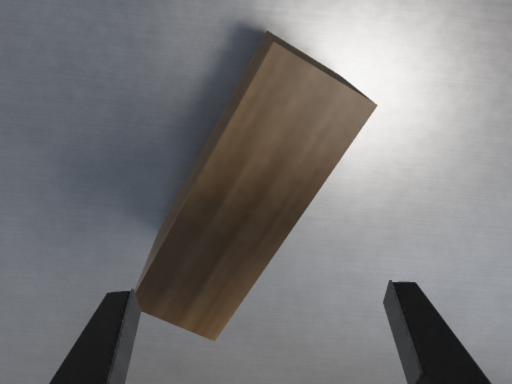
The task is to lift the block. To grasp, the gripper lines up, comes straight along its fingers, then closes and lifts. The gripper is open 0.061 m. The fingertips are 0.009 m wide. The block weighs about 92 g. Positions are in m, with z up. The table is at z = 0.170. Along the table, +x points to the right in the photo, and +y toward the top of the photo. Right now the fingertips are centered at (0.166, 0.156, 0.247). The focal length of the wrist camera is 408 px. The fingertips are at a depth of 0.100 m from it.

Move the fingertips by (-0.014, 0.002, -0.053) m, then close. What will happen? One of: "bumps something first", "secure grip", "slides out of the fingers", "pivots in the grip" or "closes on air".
secure grip

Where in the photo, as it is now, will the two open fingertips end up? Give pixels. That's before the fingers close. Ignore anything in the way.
(135, 199) and (303, 193)
